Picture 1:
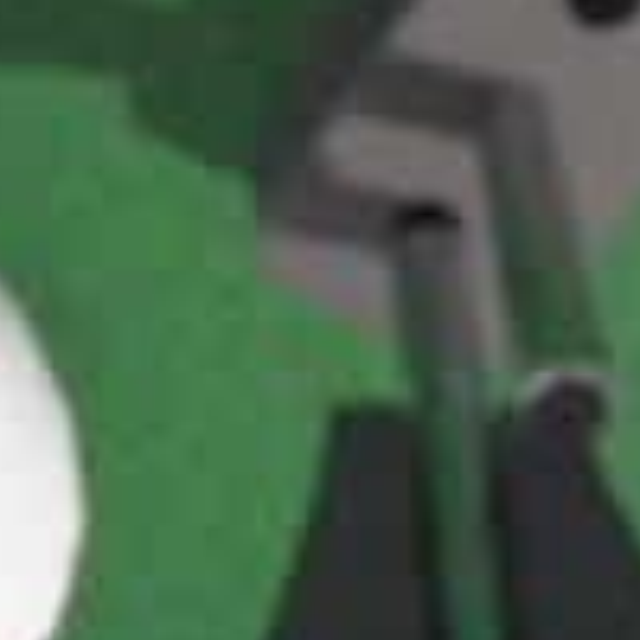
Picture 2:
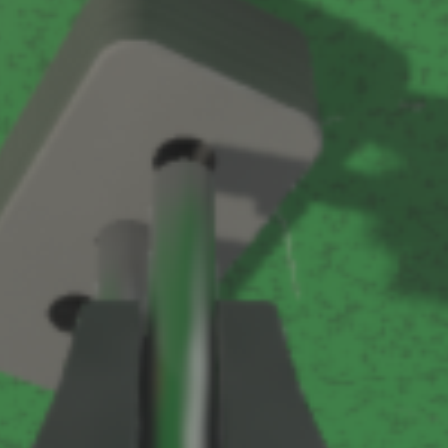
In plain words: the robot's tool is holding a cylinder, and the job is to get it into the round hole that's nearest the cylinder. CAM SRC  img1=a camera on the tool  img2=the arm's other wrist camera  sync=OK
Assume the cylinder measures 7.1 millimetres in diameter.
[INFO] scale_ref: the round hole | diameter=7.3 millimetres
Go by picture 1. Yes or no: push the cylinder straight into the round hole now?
Yes. It's lined up and straight, so slide it straight in.
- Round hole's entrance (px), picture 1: (424, 232)
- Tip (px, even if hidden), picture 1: (427, 256)
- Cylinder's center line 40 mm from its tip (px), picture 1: (467, 608)
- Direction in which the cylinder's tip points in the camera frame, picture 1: [0.02, -0.51, 0.86]
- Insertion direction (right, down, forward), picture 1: [0.03, -0.50, 0.87]
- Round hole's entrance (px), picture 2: (184, 162)
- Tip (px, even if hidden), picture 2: (183, 182)
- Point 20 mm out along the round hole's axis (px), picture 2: (184, 280)
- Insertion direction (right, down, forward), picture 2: [0.00, -0.65, 0.76]
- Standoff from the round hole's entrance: 3.7 mm
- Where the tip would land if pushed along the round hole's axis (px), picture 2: (183, 162)
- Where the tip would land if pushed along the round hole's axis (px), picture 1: (425, 232)
